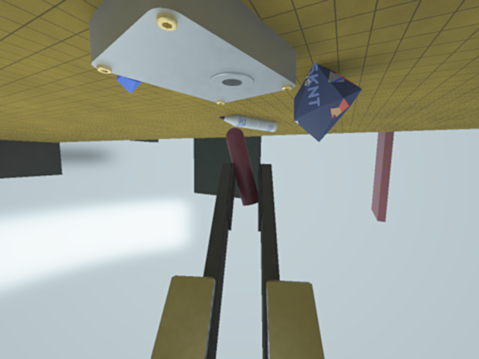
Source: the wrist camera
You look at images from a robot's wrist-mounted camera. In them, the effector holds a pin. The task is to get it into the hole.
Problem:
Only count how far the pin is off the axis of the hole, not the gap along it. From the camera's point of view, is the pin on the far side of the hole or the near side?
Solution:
The far side

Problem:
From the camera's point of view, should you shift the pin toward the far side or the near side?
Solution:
The near side

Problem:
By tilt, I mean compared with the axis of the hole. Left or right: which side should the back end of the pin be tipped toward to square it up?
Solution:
Left

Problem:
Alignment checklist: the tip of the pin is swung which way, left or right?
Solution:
left
